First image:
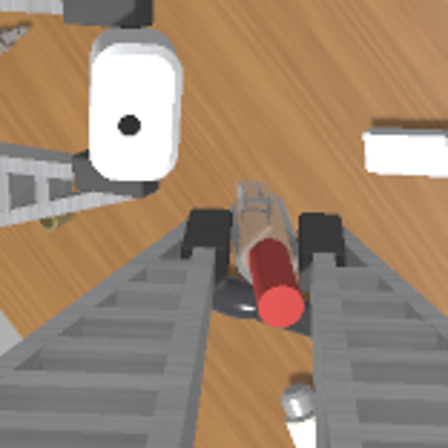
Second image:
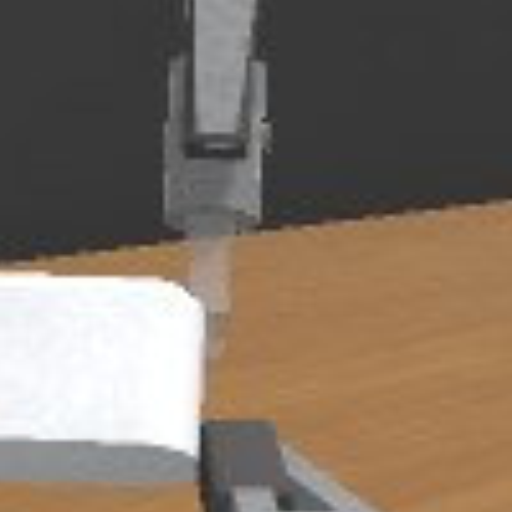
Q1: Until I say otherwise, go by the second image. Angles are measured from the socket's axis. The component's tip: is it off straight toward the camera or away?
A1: Away, by 4°.
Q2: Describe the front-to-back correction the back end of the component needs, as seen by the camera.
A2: Leaning away from the camera
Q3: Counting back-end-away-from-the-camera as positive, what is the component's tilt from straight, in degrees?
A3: -4 degrees
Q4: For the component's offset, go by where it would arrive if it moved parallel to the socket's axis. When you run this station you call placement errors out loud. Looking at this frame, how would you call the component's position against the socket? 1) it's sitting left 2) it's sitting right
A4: 2
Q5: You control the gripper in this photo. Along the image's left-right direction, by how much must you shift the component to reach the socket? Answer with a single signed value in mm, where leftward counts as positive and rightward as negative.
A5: +11.8 mm
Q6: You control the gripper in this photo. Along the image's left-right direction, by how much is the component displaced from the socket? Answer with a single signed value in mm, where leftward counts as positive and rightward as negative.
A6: -11.8 mm
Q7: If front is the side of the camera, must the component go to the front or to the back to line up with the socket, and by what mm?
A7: To the front, 21.9 mm.
